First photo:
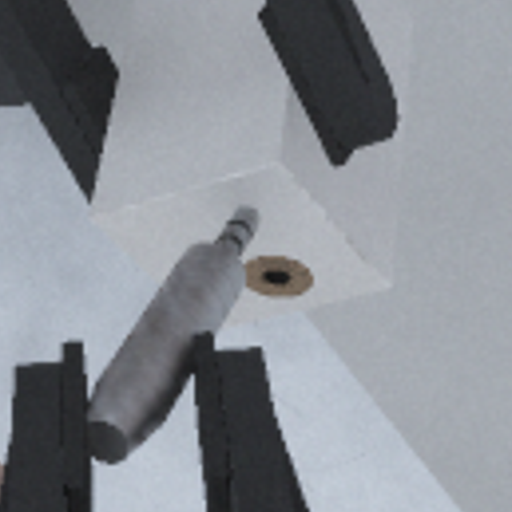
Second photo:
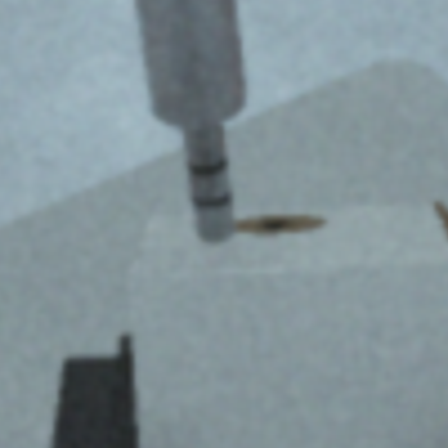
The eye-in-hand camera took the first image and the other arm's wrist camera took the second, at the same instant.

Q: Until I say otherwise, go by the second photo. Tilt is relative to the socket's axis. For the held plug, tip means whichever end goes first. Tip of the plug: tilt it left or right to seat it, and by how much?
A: Left by 3°
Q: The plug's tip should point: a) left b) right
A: a
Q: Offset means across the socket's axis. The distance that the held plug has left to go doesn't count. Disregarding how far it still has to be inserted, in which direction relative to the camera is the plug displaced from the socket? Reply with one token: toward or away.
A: toward
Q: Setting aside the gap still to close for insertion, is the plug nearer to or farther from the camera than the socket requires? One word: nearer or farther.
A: nearer
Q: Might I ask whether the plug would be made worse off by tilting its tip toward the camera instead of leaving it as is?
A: No
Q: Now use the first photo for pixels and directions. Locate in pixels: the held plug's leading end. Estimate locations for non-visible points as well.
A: [248, 216]
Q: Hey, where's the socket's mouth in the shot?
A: [276, 276]
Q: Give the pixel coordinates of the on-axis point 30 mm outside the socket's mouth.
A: [250, 477]
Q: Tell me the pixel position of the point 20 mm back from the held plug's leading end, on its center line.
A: [196, 298]
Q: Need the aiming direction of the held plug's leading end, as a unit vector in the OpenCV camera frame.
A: [0.30, -0.50, 0.81]
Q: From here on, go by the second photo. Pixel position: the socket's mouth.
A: [276, 224]
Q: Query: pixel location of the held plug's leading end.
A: [216, 236]
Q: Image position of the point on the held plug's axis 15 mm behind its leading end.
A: [197, 92]
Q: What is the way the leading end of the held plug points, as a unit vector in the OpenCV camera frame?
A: [0.04, 0.79, 0.61]
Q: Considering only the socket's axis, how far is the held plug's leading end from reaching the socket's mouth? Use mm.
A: 2.0 mm
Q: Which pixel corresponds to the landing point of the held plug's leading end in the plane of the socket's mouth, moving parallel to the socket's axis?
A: [217, 258]
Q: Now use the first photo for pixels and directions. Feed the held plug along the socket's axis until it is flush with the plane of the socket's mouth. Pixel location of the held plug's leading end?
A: [250, 203]
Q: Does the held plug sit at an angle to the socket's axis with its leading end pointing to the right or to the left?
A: right
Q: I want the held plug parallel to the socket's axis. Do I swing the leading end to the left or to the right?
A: left
